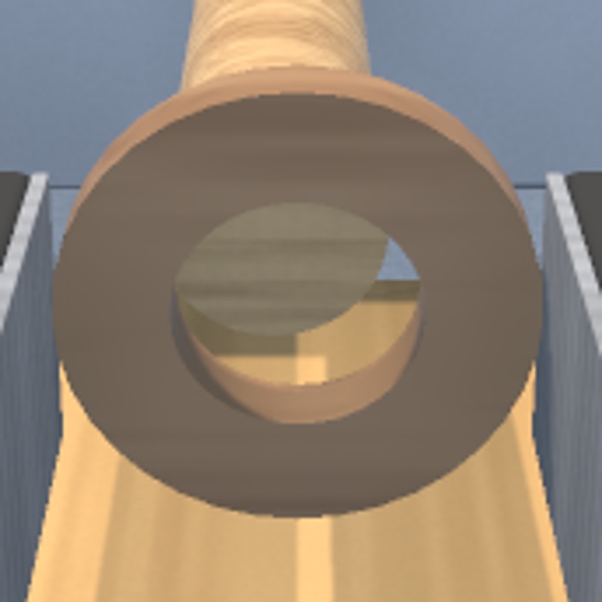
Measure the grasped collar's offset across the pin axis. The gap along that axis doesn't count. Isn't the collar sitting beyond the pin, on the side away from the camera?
Yes
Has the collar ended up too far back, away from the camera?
Yes
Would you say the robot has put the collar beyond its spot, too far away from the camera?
Yes
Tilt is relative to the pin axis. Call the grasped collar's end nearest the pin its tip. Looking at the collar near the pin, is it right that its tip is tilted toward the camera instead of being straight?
Yes
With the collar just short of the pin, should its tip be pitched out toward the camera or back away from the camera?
Back away from the camera
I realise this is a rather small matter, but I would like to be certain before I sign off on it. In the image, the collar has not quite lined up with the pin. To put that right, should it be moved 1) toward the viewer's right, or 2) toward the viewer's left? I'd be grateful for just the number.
2
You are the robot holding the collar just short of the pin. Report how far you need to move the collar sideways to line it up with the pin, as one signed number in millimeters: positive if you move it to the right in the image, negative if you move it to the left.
-1.7 mm
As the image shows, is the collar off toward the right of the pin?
Yes
